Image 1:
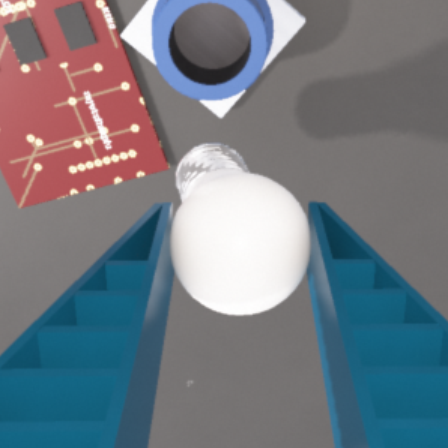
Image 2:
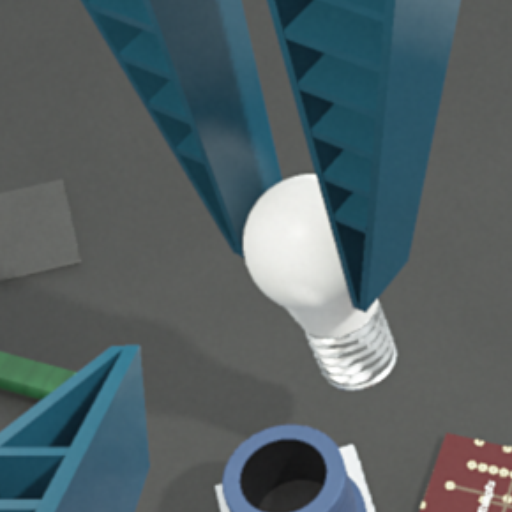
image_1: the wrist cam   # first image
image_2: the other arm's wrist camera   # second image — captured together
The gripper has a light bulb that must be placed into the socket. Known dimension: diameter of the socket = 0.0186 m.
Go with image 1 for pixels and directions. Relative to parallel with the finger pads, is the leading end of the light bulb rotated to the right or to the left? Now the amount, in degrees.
Left, 11°

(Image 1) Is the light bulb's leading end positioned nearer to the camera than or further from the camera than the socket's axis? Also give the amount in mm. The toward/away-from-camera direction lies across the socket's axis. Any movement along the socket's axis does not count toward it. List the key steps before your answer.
Image 1: leading end at (210,174), socket at (209,44)
Image 2: leading end at (360,364), socket at (283,475)
Let g be the gap along the axis, d the offset away from image 1's camera, and s the offset to the right in image 1
s ≈ 3.9 mm
In image 1 it looks 29.3 mm out along the axis: 0.19 g + 0.98 d - 0.06 s = 29.3
In image 2 it looks 17.1 mm out along the axis: 0.55 g + 0.4 d + 0.73 s = 17.1
Solving: g = 4.7 mm, d = 29.2 mm
Final answer: Further, 29.2 mm

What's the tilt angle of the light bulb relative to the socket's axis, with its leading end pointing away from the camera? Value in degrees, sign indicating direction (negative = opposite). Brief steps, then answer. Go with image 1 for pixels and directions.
Leading end at (210,174)
30 mm back along its center line: (235,232)
If it were straight, that would be at (205,227)
The difference has a component of 2.1 px further from the camera
At about 4.57 px/mm, that's 2.1 / 4.57 = 0.5 mm
Its back end leans asin(0.5 / 30) = 1° that way, so its leading end points nearer to the camera
Final answer: -1
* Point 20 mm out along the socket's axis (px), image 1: (206,64)
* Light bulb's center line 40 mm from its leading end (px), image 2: (305,224)
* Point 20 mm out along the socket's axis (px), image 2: (264,422)
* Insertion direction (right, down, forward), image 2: [0.11, 0.60, 0.80]
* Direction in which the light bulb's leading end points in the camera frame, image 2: [0.25, 0.69, 0.68]
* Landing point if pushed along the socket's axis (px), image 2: (363,375)
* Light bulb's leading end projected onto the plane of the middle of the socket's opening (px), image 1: (211,168)

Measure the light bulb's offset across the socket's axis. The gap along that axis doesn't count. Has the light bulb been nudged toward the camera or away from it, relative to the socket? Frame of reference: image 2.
Away from it

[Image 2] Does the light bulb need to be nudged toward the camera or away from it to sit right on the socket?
Toward it
